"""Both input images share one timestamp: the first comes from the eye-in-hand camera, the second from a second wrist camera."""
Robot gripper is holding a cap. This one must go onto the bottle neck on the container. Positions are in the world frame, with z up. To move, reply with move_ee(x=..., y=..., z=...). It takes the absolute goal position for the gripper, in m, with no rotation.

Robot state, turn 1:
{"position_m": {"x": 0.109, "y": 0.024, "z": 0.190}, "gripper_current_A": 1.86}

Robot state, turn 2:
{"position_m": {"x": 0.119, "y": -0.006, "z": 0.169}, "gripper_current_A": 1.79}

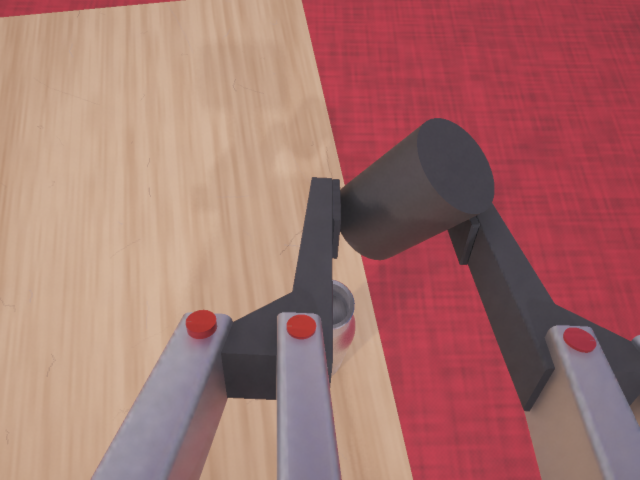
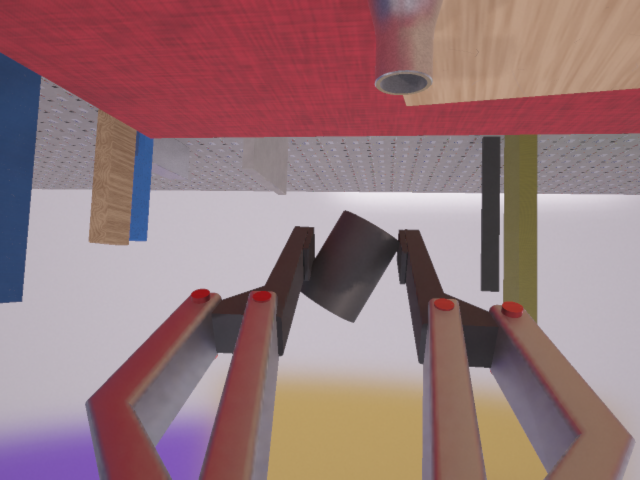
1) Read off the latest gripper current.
1.79 A

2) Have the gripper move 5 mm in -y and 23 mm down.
move_ee(x=0.119, y=-0.011, z=0.146)

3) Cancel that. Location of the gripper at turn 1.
{"x": 0.109, "y": 0.024, "z": 0.190}
